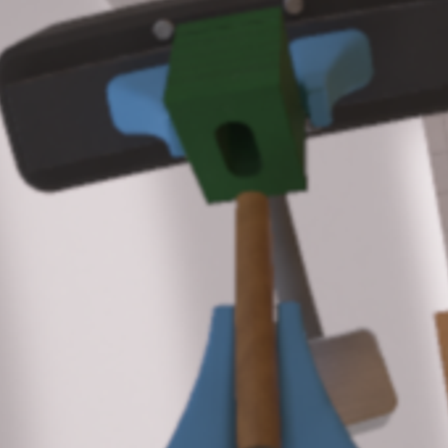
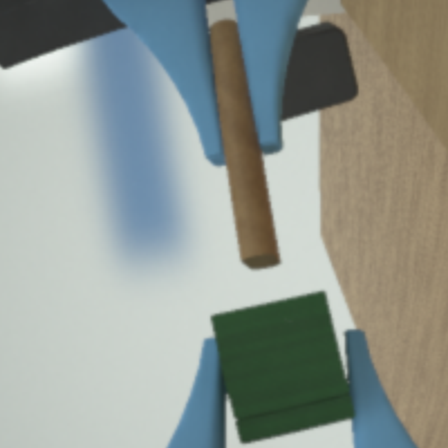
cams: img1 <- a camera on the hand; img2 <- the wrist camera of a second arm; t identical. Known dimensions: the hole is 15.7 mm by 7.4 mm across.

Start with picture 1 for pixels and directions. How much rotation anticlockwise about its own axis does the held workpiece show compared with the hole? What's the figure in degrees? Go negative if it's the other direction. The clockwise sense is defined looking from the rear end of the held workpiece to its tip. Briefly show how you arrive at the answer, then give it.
Across its tip, its midline runs from (237, 218) to (270, 216)
Matched to the hole, that would run from (238, 220) to (270, 214)
So it's rolled about 8° clockwise
Final answer: -8

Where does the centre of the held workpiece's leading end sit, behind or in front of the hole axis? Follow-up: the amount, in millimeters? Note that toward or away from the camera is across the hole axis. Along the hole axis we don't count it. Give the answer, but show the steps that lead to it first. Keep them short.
Picture 1: tip at (254, 217), hole at (239, 150)
Picture 2: tip at (261, 262), hole at (269, 308)
Let g be the gap along the axis, d the offset away from picture 1's camera, and s the offset to the right in picture 1
s ≈ 3.3 mm
In picture 1 it looks 12.7 mm out along the axis: 0.72 g + 0.69 d - 0.01 s = 12.7
In picture 2 it looks 8.7 mm out along the axis: 1.0 g + 0.07 d + 0.02 s = 8.7
Solving: g = 7.9 mm, d = 10.2 mm
Final answer: behind, 10.2 mm

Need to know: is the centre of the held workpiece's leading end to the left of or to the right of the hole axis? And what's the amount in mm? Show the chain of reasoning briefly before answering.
Tip at (254, 217), hole at (239, 150)
Gap along the axis ≈ 7.9 mm
Pushed straight in, it lands at (254, 186)
Its miss has a component of 16.8 px to the right
Scale that way ≈ 5.13 px/mm
Offset = 16.8 / 5.13 = 3.3 mm
Final answer: right, 3.3 mm

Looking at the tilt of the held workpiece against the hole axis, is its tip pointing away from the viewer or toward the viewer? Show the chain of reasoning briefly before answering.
If it were straight, the held workpiece would be seen about 51° from end-on
It's seen about 49° from end-on
Its rear end leans 51 - 49 = 2° toward the viewer, so its tip points away from the viewer
Final answer: away
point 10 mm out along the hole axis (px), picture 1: (237, 190)
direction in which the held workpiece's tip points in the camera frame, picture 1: [-0.12, -0.75, 0.65]
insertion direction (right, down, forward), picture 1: [-0.09, -0.78, 0.62]
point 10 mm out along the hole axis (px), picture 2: (258, 261)
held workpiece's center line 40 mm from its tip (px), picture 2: (233, 75)
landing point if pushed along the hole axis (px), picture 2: (270, 303)

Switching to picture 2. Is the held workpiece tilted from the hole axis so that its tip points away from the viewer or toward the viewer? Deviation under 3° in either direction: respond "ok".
ok

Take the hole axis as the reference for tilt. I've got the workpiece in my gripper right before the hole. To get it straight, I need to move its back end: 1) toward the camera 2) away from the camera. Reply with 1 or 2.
1

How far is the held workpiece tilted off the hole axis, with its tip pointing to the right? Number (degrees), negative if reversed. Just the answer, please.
-2

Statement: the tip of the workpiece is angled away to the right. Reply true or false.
false
